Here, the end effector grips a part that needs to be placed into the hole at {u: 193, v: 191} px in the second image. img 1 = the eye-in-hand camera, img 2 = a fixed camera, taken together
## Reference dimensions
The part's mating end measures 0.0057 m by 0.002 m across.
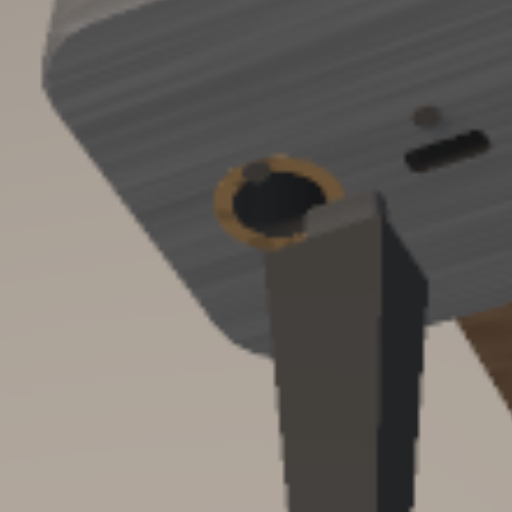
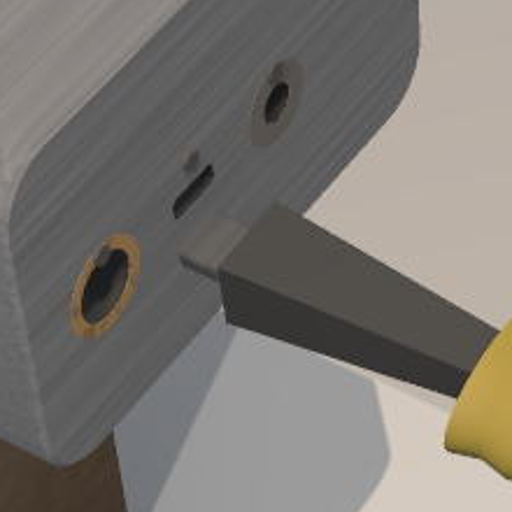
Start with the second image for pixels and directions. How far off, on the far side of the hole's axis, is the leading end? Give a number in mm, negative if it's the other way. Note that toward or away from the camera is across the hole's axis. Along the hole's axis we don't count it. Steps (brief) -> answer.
The second image: leading end at (197,237), hole at (193,191)
The first image: leading end at (345,207), hole at (447,152)
Let g be the gap along the axis, d the offset away from the second image's camera, and s the offset downward in the second image
s ≈ 3.5 mm
In the second image it looks 1.9 mm out along the axis: 0.89 g + 0.46 d = 1.9
In the first image it looks -7.3 mm across the axis (right is positive): 0.81 d - 0.58 s = -7.3
Solving: g = 5.5 mm, d = -6.5 mm
Answer: -6.5

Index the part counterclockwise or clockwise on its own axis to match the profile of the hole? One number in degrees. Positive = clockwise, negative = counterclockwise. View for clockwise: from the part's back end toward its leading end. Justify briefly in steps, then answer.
Across its leading end, its midline runs from (178,259) to (216,216)
Matched to the hole, that would run from (178,258) to (216,217)
So it's rolled about 2° counterclockwise
Answer: 2

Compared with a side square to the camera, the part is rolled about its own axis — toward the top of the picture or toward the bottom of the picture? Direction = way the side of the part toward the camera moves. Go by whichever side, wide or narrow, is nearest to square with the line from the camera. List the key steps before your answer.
Across its leading end, its midline runs from (178,259) to (216,216)
Square to the camera, that would run from (184,268) to (211,207)
So it's rolled about 34° toward the top of the picture
Answer: up
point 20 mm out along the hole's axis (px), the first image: (466,377)
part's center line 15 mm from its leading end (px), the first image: (348,383)
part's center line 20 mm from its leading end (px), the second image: (394,326)
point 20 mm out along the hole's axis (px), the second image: (382,275)
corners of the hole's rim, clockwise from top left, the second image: (212,160), (214,180), (174,223), (171,203)
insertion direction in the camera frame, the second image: [-0.82, -0.35, 0.46]
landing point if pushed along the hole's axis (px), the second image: (146,214)
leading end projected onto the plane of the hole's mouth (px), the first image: (345,151)

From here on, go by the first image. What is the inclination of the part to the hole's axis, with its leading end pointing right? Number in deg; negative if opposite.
0
